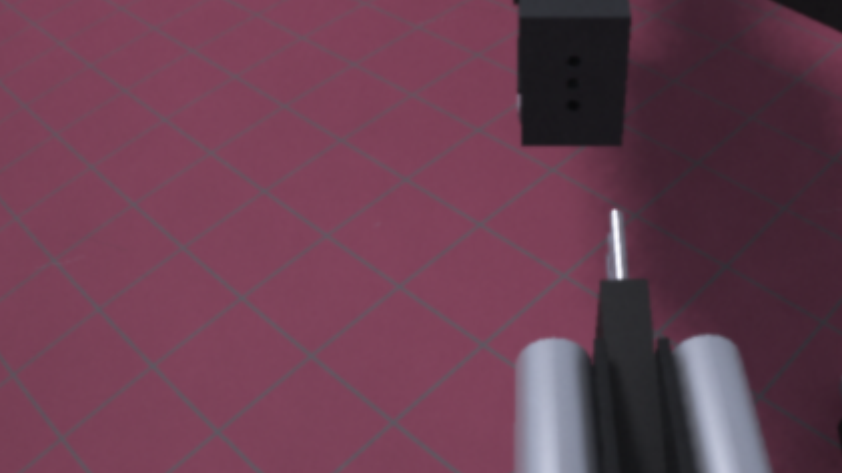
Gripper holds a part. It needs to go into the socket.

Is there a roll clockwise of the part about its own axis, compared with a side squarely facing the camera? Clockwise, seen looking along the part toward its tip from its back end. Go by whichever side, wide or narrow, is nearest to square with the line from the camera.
yes
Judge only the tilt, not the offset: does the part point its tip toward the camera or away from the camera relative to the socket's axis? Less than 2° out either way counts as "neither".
toward
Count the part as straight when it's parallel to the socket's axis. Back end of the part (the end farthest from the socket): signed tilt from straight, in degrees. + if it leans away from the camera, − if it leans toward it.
7°
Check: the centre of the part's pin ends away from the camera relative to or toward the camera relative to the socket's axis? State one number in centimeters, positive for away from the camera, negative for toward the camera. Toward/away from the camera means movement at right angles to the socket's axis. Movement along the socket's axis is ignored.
-0.16
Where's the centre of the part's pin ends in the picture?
(614, 235)
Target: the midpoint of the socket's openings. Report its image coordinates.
(573, 84)
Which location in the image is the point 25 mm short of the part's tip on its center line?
(630, 458)
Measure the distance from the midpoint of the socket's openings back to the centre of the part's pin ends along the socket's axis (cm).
2.87 cm
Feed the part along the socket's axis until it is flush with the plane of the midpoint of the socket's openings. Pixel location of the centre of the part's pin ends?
(599, 73)
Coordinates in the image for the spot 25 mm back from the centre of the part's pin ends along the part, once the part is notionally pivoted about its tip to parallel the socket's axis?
(632, 441)
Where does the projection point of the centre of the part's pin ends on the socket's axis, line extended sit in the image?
(582, 248)
